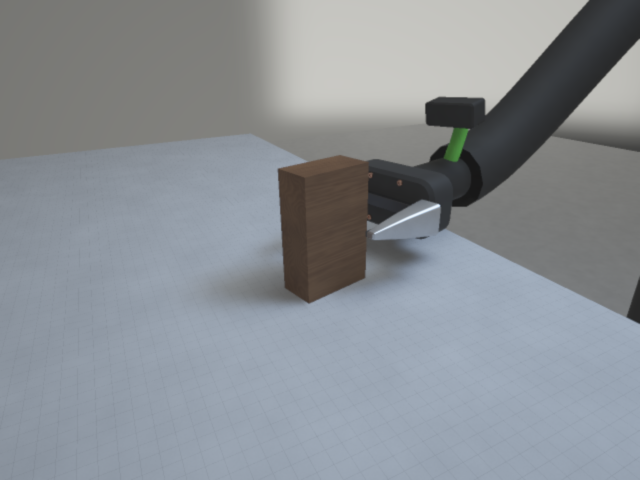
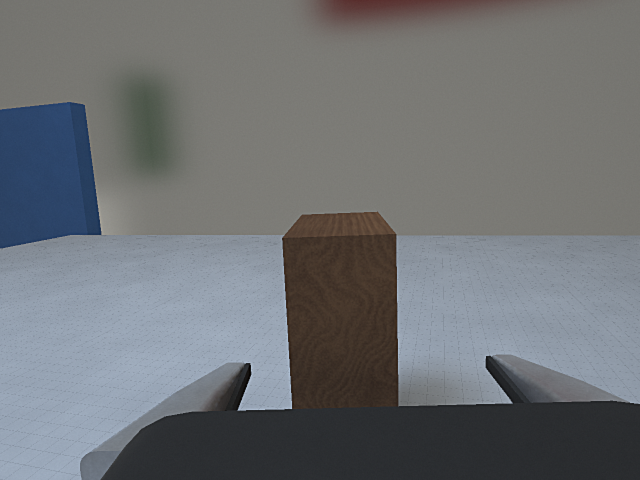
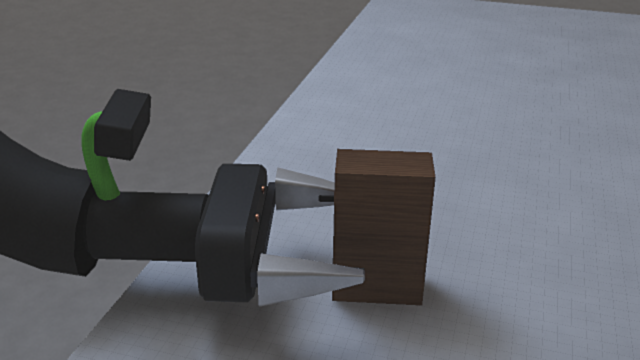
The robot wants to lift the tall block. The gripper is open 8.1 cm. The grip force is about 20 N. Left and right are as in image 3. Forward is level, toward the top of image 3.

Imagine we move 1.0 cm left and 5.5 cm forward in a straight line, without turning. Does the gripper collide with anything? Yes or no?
Yes
